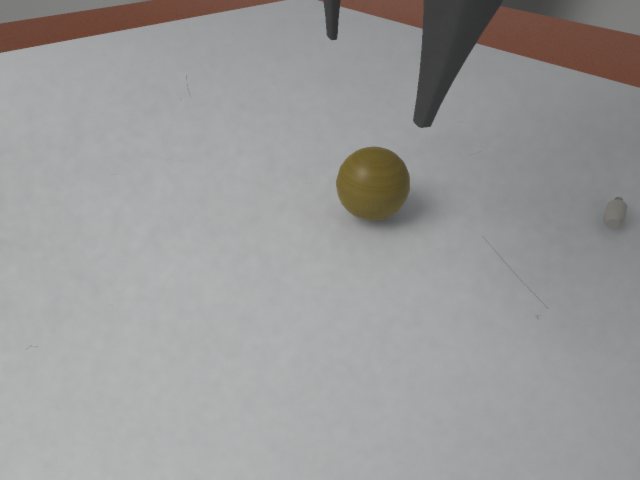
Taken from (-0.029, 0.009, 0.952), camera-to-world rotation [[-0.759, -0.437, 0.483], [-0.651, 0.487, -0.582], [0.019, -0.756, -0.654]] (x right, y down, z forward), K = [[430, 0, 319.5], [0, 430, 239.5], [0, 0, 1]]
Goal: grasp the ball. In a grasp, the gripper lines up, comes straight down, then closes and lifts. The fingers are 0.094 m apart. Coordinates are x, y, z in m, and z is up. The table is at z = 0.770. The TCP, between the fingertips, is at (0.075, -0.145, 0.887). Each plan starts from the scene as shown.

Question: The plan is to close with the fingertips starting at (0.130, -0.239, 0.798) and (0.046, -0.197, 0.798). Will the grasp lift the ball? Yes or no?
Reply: No

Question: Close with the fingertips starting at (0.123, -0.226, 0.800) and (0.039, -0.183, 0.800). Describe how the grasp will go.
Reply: It slips out as the fingers close.

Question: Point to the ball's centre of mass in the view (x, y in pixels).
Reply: (372, 184)

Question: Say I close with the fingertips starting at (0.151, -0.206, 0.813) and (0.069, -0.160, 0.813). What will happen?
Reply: The fingers miss it, and close on air.

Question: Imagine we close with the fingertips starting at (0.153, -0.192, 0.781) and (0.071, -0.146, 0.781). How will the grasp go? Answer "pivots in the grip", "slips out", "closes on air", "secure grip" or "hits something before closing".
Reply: closes on air

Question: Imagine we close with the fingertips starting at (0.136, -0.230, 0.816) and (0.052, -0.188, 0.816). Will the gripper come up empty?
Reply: Yes

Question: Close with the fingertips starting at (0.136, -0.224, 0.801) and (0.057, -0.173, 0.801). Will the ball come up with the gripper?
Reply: Yes.
